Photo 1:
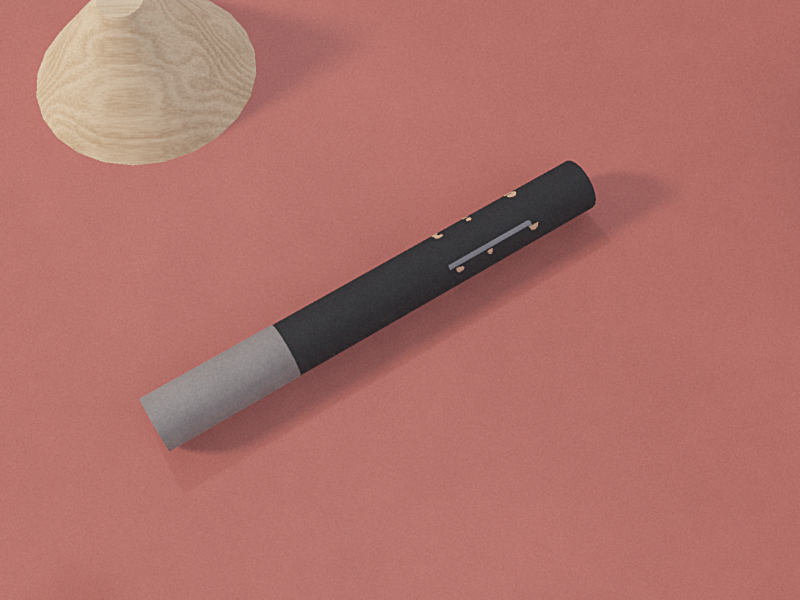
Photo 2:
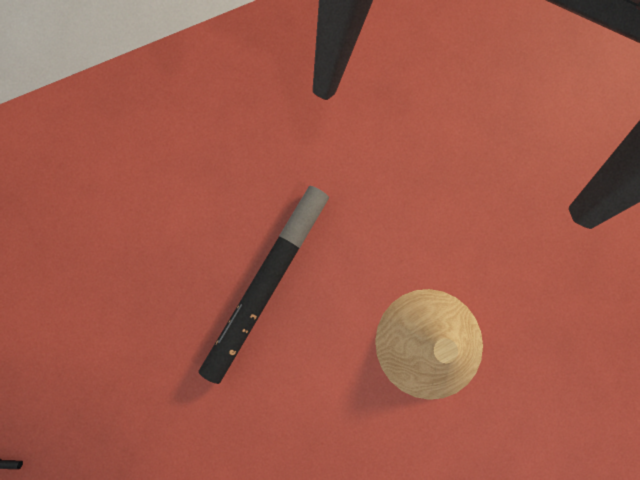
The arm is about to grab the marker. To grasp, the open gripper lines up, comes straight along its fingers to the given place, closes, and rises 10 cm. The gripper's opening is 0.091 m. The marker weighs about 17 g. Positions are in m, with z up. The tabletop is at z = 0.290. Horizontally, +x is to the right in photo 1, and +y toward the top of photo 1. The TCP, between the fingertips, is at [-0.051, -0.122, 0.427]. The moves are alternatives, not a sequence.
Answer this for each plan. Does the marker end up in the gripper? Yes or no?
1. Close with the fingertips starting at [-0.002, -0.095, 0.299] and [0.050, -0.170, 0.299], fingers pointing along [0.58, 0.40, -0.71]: Yes
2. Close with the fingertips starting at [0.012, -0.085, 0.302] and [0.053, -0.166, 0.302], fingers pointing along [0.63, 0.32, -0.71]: Yes
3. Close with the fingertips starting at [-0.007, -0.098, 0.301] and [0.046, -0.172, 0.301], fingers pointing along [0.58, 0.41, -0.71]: Yes
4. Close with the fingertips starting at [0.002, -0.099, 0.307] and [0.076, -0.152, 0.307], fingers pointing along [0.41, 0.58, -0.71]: No
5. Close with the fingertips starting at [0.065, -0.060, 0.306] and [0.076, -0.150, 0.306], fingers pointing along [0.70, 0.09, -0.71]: No
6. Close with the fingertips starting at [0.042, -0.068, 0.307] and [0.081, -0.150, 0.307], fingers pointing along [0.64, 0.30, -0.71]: No
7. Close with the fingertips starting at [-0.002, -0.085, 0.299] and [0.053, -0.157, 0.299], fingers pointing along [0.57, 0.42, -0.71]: Yes
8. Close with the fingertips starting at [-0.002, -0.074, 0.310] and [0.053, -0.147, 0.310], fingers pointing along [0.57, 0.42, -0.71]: No
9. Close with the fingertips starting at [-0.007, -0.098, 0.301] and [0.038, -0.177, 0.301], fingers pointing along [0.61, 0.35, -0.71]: Yes
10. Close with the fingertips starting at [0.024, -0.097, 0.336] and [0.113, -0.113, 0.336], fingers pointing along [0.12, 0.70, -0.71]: No
